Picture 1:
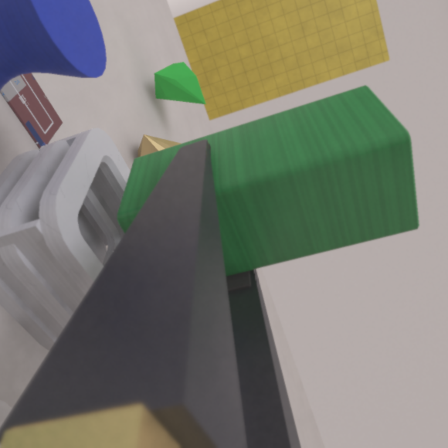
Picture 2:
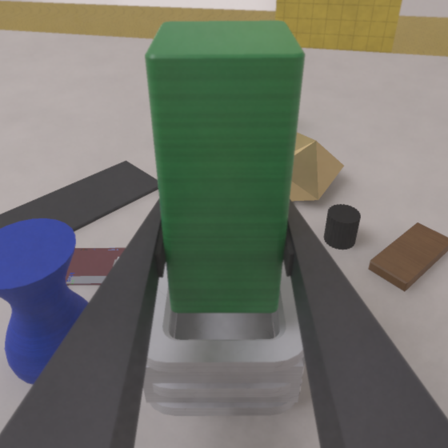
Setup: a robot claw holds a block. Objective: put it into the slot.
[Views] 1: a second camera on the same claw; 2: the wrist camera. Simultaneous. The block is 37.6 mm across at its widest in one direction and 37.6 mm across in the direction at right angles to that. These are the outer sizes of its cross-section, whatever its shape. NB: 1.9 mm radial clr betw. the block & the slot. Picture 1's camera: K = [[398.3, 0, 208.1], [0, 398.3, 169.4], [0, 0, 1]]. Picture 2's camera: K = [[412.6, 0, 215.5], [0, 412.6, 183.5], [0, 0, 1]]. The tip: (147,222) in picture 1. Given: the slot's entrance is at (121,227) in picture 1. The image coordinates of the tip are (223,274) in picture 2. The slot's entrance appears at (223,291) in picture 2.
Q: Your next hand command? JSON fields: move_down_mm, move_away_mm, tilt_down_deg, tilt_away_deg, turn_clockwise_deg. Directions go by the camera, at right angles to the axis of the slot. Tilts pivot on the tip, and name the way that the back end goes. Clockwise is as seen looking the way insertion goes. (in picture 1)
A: {"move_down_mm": -1.0, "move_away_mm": 1.2, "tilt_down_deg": 0, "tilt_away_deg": -1, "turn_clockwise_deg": 0}
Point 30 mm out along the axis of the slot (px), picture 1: (195,206)
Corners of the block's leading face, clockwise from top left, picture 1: (134,158), (170,225), (162,292), (115,219)
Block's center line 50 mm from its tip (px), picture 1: (278,185)
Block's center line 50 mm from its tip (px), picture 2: (223,160)
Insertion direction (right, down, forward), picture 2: [0.02, 0.84, 0.55]
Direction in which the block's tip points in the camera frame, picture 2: [0.01, 0.84, 0.54]
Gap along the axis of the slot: 11.1 mm
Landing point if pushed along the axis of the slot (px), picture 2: (224,294)
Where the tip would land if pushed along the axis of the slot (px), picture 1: (121,230)

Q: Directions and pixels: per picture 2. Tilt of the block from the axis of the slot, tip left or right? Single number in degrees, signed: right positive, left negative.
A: -1
